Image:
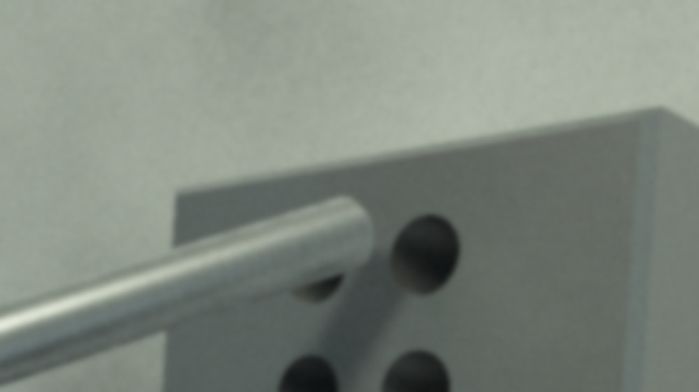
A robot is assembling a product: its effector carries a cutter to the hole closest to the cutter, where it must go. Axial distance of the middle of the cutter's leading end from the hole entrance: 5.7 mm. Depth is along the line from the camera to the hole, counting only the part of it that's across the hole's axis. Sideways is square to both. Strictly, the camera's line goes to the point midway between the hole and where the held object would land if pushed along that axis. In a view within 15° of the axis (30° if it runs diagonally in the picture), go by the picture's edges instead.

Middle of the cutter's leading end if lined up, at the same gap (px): [384, 243]
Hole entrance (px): [424, 255]
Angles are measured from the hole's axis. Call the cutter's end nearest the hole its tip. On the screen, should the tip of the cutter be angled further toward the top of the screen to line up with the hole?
No
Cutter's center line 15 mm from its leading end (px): [197, 281]
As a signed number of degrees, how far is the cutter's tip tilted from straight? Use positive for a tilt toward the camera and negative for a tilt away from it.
+13°
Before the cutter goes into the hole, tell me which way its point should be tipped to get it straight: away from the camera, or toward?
Away
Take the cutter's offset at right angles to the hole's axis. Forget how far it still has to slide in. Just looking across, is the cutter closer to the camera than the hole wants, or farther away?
farther away
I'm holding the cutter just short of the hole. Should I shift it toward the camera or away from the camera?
I should shift it toward the camera.
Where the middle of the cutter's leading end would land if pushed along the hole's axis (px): [396, 243]
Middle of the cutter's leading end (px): [355, 230]
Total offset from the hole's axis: 3 mm
